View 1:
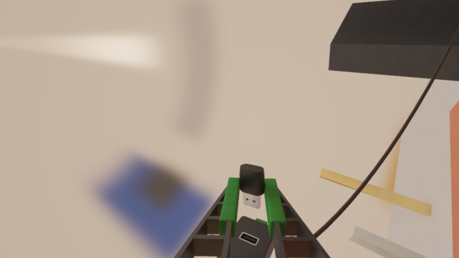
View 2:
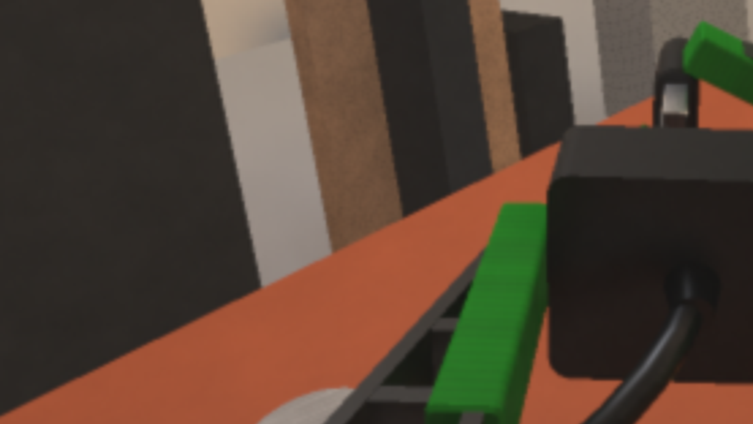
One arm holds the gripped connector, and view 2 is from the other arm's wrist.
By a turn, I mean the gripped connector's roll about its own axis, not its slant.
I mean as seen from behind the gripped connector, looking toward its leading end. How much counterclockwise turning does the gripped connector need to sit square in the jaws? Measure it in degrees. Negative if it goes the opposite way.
+26
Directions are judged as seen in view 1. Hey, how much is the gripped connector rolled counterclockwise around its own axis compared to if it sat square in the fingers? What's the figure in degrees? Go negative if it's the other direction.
-26
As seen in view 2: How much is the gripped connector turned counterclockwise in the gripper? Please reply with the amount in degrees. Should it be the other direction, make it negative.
+26
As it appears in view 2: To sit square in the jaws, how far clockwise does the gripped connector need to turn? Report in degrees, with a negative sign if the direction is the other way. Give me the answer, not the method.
+26
